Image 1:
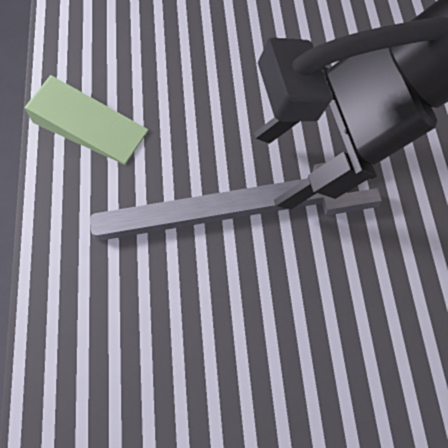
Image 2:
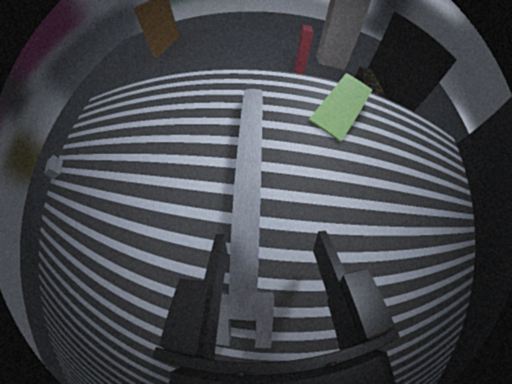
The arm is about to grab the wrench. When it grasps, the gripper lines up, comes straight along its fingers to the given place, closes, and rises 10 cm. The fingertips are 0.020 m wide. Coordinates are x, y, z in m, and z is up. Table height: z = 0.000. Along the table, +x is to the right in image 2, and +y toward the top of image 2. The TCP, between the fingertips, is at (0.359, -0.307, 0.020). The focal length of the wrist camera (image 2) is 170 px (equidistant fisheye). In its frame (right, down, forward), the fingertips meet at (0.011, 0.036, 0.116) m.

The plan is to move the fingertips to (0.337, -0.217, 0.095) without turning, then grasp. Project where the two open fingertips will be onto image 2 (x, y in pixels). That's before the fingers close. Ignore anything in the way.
(178, 66) and (291, 58)

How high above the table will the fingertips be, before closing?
0.095 m

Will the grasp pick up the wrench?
No

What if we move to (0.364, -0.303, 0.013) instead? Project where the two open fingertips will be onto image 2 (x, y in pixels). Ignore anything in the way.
(233, 238) and (316, 235)

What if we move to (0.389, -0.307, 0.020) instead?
(267, 243) and (348, 237)

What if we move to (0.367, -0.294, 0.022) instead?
(237, 225) and (324, 222)

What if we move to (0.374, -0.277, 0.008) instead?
(247, 206) and (323, 203)

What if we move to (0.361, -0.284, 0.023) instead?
(228, 210) and (315, 208)
